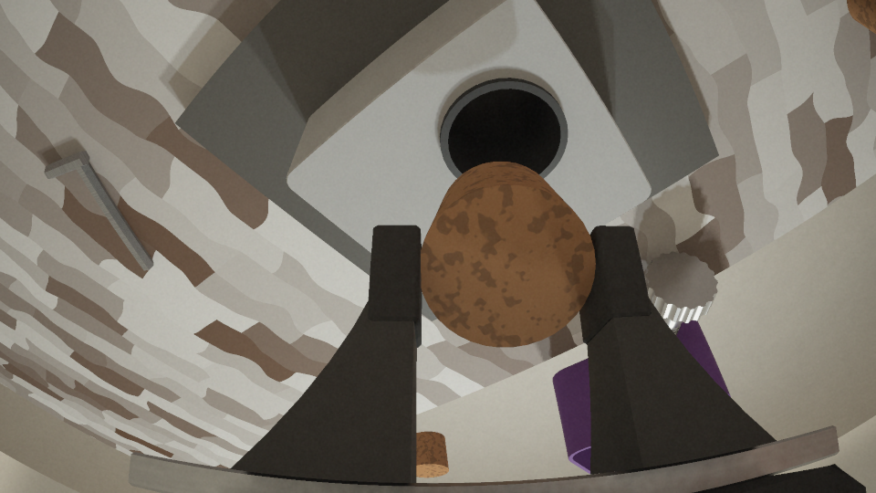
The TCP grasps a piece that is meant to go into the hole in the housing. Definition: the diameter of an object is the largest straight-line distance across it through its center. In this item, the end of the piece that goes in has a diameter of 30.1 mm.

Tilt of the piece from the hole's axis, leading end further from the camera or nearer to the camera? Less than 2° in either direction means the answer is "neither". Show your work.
Leading end at (500, 221)
20 mm back along its center line: (505, 254)
If it were straight, that would be at (513, 284)
The difference has a component of 25.9 px nearer to the camera
At about 3.46 px/mm, that's 25.9 / 3.46 = 7.5 mm
Its back end leans asin(7.5 / 20) = 22° that way, so its leading end points further from the camera
Final answer: Further
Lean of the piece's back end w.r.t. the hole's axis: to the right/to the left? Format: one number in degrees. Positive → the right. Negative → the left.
0
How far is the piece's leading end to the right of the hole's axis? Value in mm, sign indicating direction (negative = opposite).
-6.5
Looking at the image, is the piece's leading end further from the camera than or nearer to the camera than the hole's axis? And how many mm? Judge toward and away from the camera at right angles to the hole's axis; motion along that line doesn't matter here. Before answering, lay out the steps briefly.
Leading end at (500, 221), hole at (505, 141)
Gap along the axis ≈ 24.7 mm
Pushed straight in, it lands at (486, 164)
Its miss has a component of 17.3 px further from the camera
Scale that way ≈ 3.11 px/mm
Offset = 17.3 / 3.11 = 5.6 mm
Final answer: Further, 5.6 mm
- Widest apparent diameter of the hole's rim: 113 px
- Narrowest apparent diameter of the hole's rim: 97 px
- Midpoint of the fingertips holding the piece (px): (503, 246)
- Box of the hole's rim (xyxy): [448, 88, 560, 187]
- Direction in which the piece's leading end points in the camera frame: [0.08, -0.37, 0.93]
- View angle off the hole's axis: 32°
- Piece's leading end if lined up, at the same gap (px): (522, 196)
